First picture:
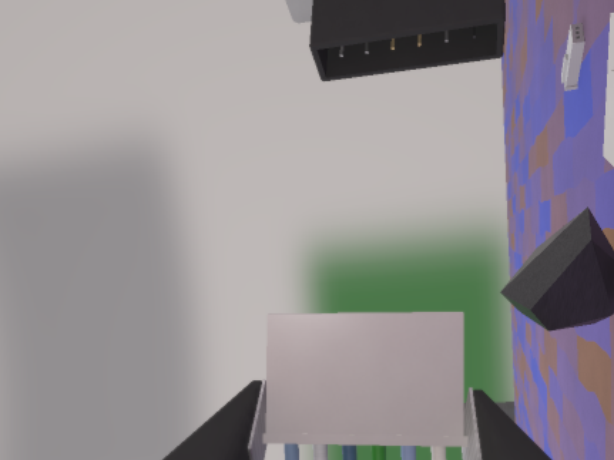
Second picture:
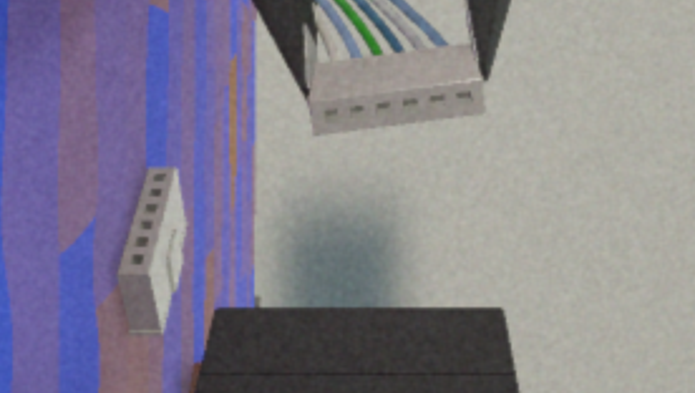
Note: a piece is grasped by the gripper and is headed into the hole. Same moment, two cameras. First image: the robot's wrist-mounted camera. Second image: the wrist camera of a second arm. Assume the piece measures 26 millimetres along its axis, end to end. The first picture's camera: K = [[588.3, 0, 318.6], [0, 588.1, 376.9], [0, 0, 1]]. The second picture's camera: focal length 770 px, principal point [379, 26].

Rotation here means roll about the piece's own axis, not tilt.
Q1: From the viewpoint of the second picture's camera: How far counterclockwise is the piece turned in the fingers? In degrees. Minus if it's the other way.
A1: -2.3
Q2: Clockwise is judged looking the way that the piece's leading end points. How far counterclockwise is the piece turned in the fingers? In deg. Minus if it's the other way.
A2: 2.3
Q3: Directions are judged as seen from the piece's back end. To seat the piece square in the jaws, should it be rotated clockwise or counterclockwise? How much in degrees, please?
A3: 2.3° clockwise
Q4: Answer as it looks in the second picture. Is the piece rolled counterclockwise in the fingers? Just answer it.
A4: No
